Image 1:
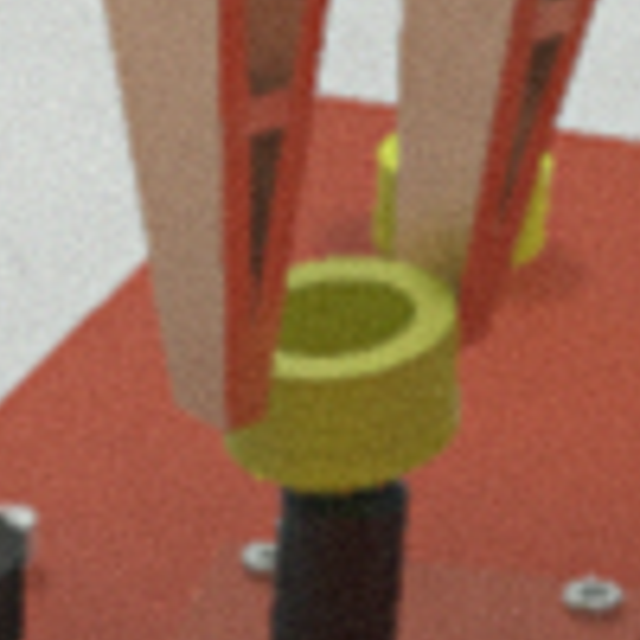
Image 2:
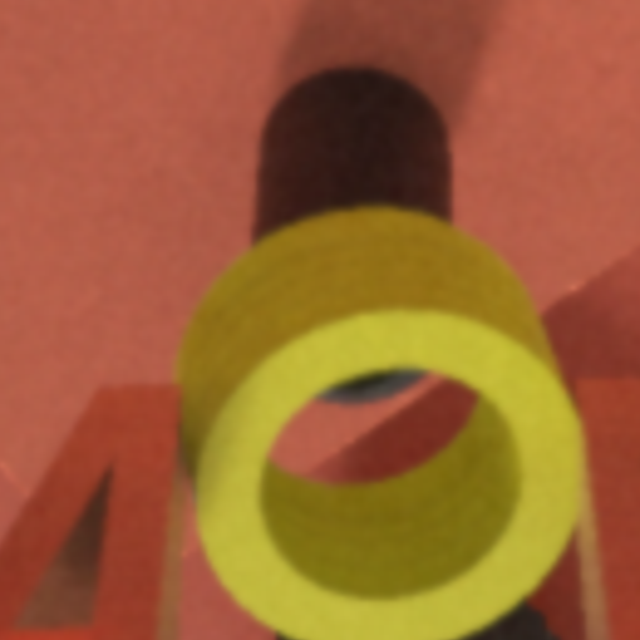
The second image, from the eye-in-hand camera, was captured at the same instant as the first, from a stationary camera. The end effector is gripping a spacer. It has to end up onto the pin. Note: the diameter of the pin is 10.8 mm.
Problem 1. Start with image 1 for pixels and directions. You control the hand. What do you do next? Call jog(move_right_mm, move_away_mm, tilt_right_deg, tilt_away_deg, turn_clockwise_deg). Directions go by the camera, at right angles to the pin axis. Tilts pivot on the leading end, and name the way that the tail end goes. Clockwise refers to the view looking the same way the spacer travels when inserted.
jog(0.7, 0.2, 7, 6, 0)
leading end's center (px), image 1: (341, 430)
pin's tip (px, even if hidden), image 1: (346, 469)
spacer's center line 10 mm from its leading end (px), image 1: (334, 322)
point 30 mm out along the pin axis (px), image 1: (376, 118)
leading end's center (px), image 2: (359, 374)
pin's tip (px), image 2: (348, 333)
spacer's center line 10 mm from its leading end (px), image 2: (389, 480)
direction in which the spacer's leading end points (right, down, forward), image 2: [-0.13, -0.33, 0.93]
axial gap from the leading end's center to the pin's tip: 4 mm
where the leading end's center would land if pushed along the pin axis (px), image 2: (360, 339)
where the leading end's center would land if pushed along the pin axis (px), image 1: (338, 469)
